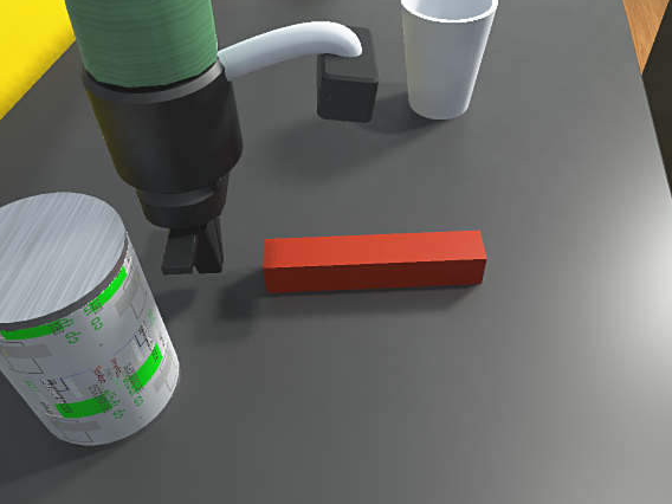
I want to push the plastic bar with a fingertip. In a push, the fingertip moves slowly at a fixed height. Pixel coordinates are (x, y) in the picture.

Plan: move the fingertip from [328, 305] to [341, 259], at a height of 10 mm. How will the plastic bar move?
It slides, and turns clockwise by about 20° (seen from above).
